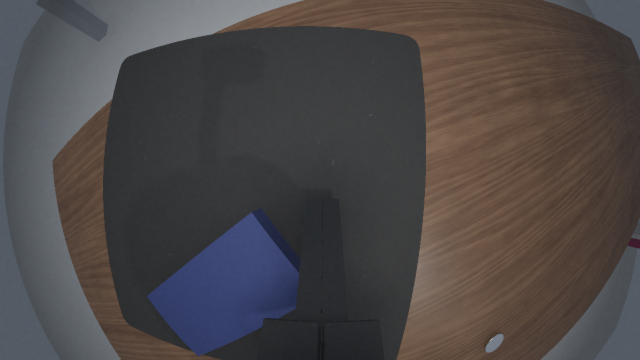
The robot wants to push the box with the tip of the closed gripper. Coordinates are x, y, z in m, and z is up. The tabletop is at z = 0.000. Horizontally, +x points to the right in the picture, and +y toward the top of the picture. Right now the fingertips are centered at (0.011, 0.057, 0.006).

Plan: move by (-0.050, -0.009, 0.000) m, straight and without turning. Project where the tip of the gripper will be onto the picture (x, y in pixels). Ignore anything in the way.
(247, 220)

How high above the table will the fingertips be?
0.006 m

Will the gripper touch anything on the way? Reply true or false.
true
